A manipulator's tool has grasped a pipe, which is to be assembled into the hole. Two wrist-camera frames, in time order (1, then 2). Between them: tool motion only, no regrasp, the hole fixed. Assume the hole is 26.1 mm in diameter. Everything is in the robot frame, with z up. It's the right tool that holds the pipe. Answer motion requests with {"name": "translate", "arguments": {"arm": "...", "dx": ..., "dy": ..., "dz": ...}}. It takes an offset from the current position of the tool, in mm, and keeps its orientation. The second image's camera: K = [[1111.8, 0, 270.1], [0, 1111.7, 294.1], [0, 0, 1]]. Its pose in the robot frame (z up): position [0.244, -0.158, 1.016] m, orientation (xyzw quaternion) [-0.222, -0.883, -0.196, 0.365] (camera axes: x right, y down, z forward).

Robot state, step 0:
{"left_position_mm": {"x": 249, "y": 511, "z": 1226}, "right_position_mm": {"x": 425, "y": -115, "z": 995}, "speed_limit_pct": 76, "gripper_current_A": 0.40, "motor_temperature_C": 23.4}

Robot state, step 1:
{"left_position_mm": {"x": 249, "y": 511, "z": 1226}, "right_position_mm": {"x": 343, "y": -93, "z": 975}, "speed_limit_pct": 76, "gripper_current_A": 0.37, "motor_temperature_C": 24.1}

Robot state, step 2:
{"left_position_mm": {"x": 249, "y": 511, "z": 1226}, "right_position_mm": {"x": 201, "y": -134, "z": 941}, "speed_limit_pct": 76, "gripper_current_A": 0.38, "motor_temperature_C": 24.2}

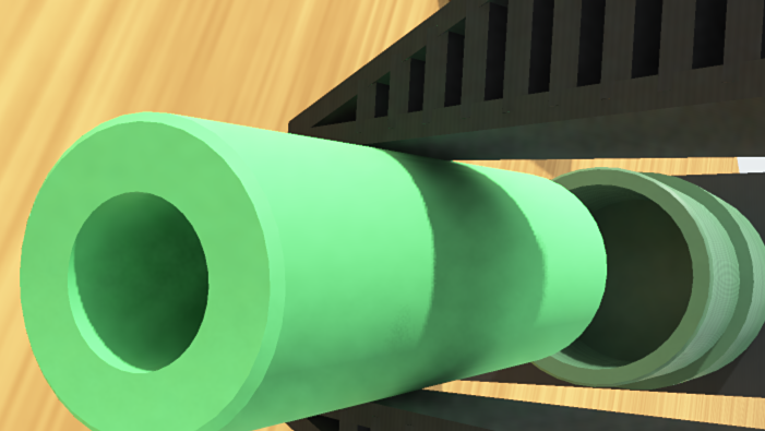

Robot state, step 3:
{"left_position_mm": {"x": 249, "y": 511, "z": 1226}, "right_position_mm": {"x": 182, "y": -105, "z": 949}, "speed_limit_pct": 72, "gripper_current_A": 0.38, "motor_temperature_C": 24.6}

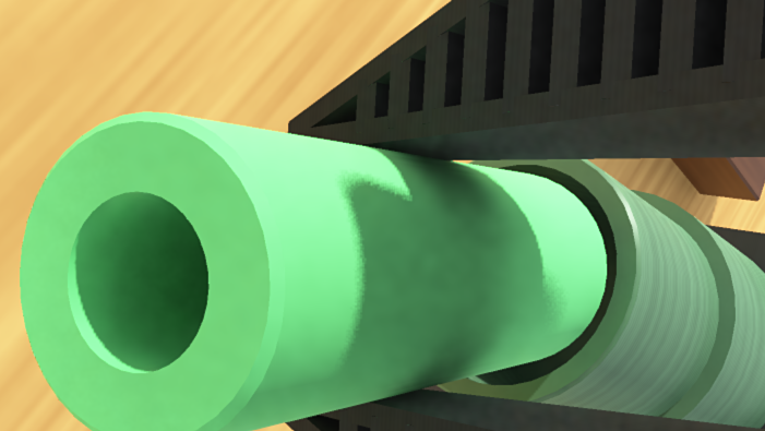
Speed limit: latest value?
72%

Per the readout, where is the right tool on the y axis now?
-105 mm
